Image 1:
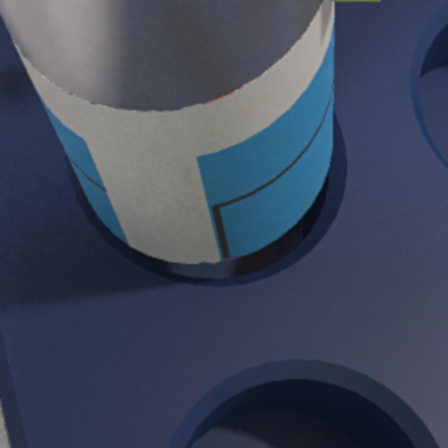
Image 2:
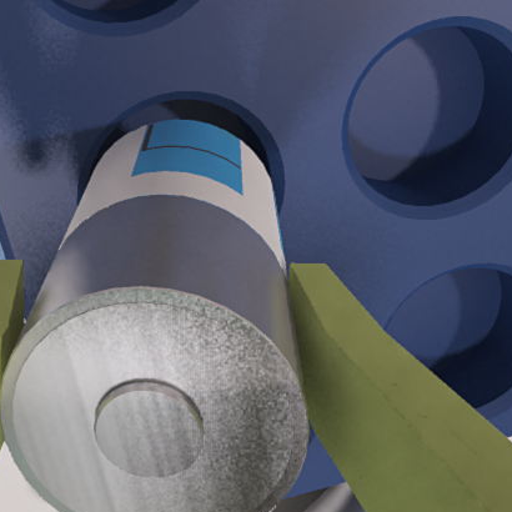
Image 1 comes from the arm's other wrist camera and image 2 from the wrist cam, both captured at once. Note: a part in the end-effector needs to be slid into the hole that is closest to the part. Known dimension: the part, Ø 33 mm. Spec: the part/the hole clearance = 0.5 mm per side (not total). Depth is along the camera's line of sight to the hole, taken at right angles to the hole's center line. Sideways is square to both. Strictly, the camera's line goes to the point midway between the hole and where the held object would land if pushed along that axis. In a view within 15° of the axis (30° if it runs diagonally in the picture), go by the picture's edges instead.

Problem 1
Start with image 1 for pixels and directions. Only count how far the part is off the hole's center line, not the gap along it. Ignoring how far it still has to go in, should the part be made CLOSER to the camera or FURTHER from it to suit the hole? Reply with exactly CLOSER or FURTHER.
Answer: FURTHER

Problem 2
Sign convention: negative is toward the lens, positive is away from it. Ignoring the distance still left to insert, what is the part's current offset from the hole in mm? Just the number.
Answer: -1.5

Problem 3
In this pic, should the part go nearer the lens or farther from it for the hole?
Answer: Farther

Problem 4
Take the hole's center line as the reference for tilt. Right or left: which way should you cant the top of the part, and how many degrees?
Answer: Right, 14 degrees

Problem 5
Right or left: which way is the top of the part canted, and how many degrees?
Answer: Left, 14 degrees

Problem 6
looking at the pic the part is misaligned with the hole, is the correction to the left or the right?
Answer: to the right

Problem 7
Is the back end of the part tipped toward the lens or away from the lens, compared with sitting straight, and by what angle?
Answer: Toward the lens, 4°
